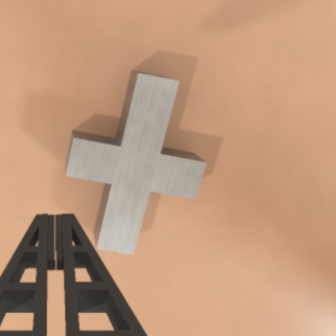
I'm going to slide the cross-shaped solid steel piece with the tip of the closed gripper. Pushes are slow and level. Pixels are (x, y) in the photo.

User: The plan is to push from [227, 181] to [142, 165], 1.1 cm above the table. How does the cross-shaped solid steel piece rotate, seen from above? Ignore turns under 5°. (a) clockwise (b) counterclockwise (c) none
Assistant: c
